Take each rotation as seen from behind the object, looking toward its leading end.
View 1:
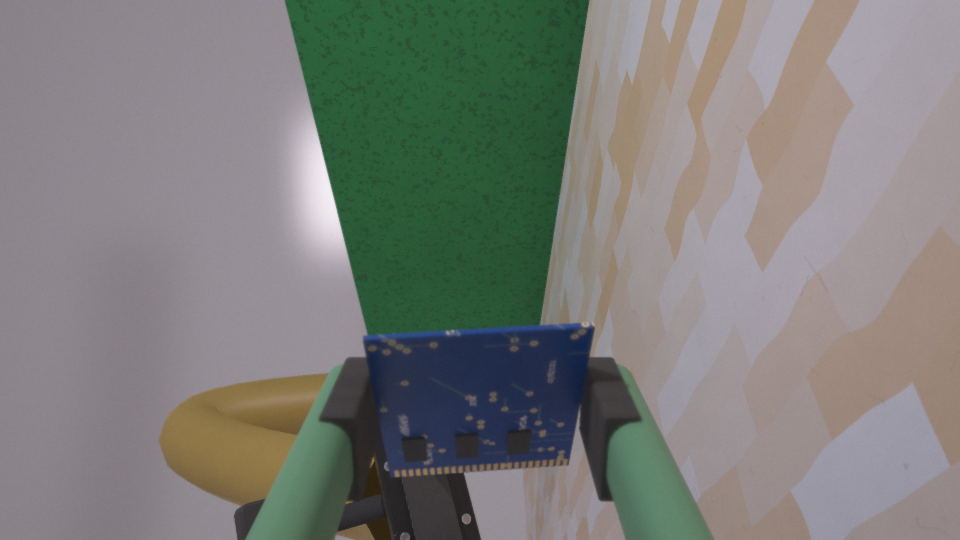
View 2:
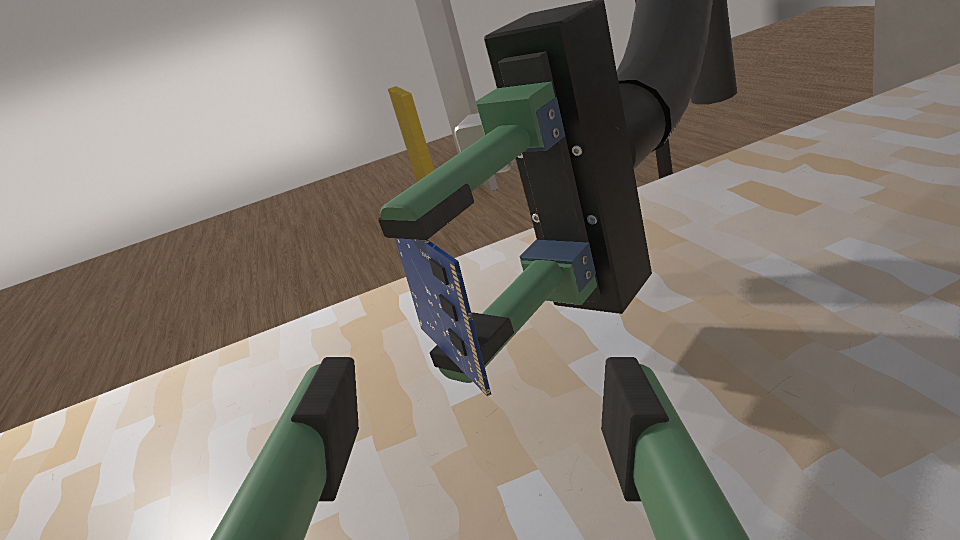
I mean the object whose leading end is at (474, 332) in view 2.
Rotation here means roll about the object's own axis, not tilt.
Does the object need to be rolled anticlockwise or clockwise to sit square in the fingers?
Clockwise
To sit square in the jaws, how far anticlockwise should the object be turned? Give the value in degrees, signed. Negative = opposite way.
-4.3
